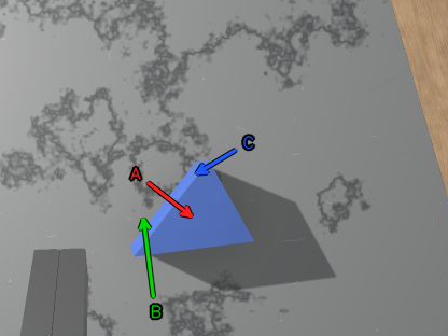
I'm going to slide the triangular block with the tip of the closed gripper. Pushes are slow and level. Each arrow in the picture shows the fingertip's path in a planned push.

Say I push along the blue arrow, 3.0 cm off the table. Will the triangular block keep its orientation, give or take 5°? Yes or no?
No

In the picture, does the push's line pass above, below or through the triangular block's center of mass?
Above it

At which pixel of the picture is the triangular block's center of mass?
[192, 216]

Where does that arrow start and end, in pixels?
From [234, 150] to [197, 173]
